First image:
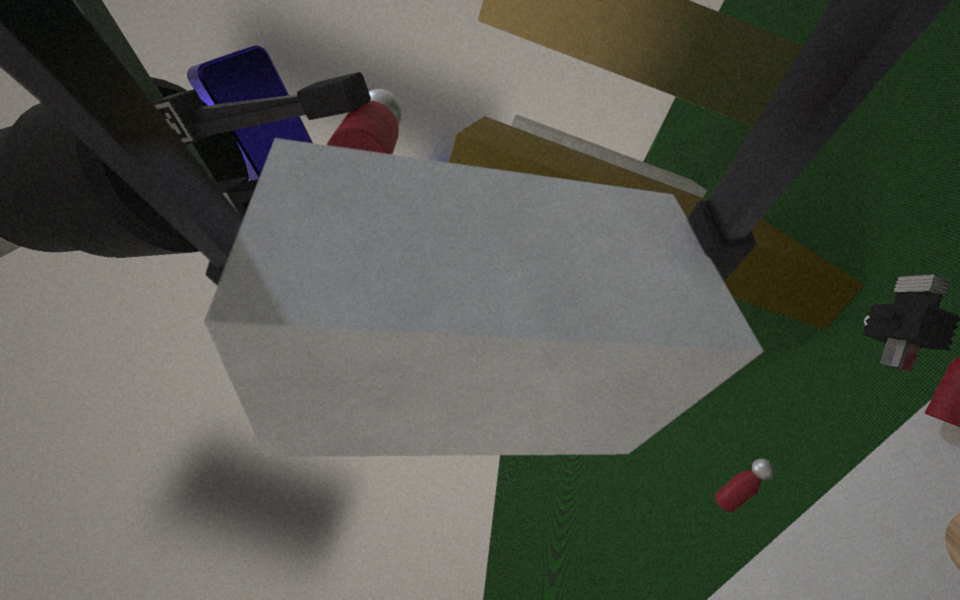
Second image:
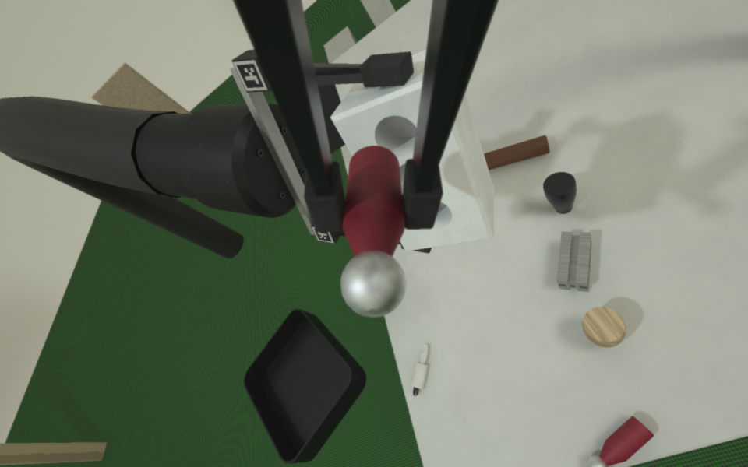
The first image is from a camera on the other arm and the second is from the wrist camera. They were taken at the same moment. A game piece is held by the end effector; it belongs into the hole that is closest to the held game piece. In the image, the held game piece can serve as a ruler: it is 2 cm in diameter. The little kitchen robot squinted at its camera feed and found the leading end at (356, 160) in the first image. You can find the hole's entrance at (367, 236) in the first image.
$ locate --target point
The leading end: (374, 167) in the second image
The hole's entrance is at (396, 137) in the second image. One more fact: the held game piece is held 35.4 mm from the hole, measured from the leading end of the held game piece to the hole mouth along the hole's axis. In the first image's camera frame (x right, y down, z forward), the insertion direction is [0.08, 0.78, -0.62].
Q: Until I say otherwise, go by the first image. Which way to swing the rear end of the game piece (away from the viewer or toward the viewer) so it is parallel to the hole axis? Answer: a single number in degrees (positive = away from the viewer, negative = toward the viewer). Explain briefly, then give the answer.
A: Leading end at (356, 160)
50 mm back along its center line: (378, 116)
If it were straight, that would be at (368, 87)
The difference has a component of 24.9 px away from the viewer
At about 2.37 px/mm, that's 24.9 / 2.37 = 10.5 mm
Its rear end leans asin(10.5 / 50) = 12° that way, so its leading end points toward the viewer
So: -12
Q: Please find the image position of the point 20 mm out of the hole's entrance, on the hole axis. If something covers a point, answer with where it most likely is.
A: (373, 191)
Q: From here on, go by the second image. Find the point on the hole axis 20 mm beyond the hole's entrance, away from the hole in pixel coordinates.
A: (387, 159)
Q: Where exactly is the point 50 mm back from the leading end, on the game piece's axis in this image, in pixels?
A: (373, 263)
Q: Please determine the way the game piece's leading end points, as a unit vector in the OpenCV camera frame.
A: [0.00, -0.69, 0.72]
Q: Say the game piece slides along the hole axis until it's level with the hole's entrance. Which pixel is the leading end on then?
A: (392, 125)
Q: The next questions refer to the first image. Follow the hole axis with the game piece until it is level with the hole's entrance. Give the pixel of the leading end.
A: (344, 235)
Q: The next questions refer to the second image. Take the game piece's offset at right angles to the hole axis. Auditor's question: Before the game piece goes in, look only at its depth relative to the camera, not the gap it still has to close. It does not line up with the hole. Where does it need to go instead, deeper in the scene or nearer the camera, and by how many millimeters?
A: Deeper in the scene, 4.8 mm
